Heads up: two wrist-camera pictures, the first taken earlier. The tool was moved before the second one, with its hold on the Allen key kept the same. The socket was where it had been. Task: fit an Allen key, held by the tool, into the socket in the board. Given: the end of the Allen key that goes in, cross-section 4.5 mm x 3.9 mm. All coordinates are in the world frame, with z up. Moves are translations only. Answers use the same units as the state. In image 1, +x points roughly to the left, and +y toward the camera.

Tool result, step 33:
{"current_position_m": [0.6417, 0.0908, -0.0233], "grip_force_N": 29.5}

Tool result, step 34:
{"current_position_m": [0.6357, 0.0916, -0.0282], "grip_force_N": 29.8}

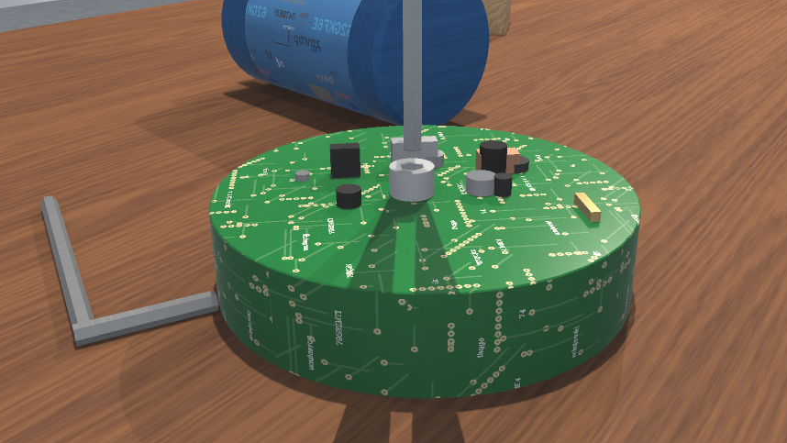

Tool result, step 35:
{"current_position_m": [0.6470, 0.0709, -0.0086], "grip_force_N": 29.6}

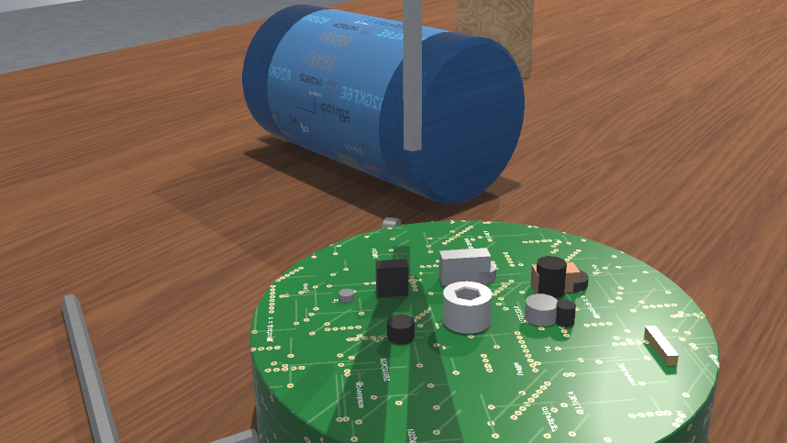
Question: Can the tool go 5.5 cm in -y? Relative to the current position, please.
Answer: [0.0000, -0.0550, 0.0000]
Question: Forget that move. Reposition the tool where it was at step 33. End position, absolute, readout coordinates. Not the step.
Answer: [0.6417, 0.0908, -0.0233]
